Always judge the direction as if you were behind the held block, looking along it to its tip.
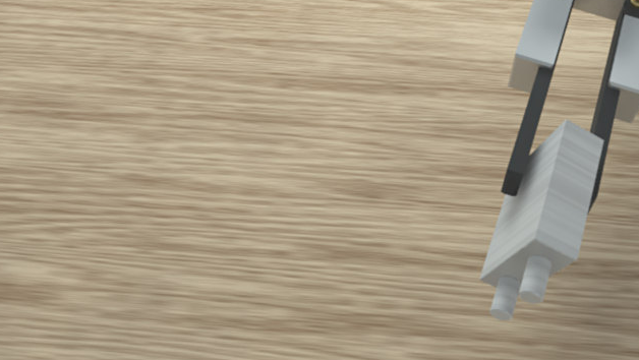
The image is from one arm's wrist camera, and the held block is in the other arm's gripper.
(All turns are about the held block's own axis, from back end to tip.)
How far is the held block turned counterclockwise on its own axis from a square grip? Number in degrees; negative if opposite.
18
